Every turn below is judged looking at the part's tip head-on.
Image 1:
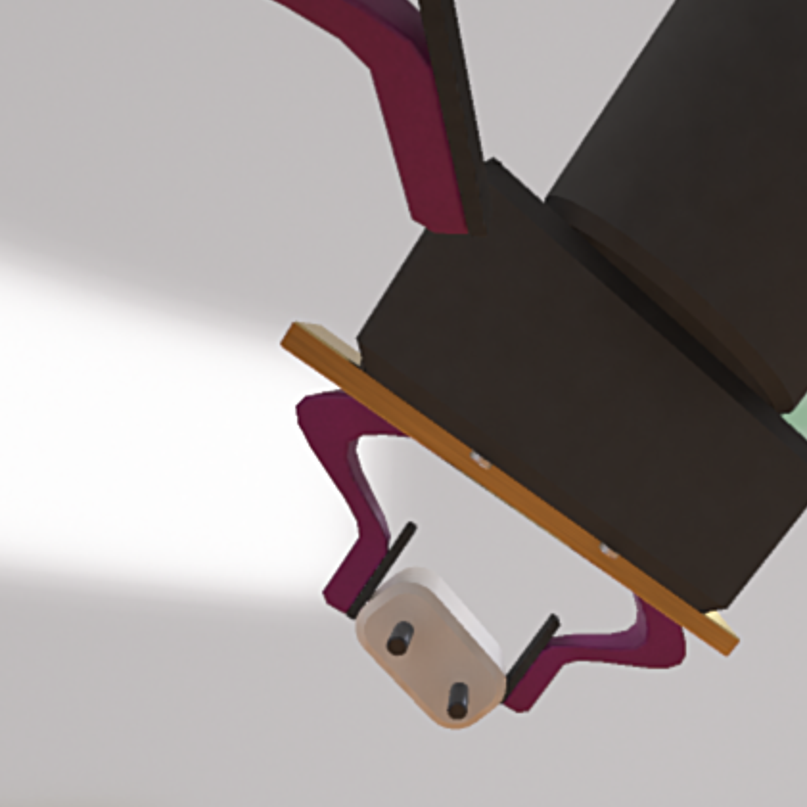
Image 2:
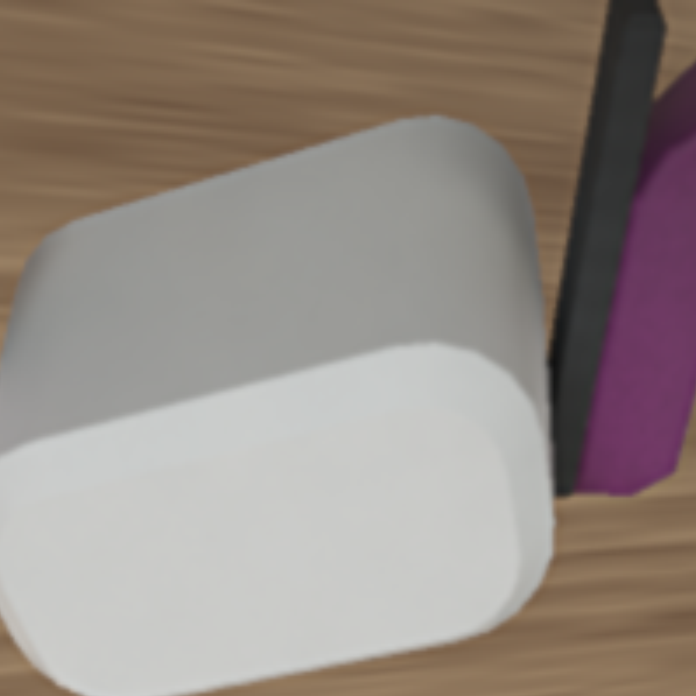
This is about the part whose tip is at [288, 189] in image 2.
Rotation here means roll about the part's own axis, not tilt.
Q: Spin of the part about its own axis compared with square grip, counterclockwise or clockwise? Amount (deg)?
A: clockwise, 17°
